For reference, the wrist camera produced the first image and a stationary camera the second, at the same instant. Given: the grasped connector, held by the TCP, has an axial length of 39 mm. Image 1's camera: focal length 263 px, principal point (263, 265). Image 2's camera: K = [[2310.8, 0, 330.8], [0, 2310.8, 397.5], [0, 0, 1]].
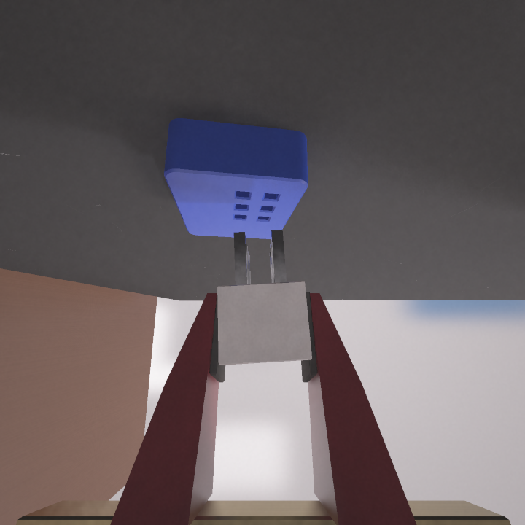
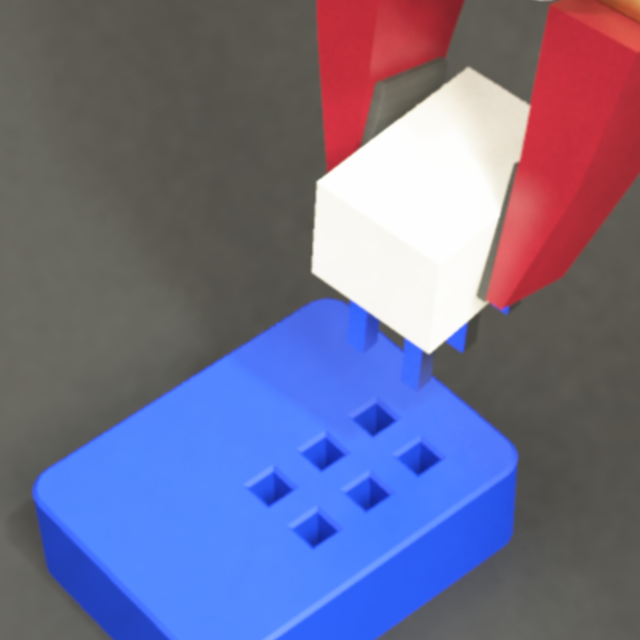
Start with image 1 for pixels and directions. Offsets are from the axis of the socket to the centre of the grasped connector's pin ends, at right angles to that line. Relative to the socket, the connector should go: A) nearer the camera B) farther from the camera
B

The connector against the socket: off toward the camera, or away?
toward the camera

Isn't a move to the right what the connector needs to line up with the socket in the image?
No

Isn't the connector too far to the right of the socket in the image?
Yes

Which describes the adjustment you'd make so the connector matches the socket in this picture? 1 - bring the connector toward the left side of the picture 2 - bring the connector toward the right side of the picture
1

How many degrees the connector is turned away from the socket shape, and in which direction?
8° counterclockwise

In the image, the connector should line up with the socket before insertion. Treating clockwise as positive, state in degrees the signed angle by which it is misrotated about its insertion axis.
-8°

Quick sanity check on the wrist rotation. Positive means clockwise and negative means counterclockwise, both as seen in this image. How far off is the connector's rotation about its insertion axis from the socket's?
-8°

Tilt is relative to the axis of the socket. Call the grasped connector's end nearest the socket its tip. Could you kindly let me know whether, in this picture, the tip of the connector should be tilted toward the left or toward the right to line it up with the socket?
The tip should be tilted toward the right.

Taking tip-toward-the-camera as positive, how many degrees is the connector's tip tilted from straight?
-2 degrees

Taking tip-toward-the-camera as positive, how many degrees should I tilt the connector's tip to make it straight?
2 degrees

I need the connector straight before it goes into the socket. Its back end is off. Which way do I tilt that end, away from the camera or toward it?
Away from the camera.
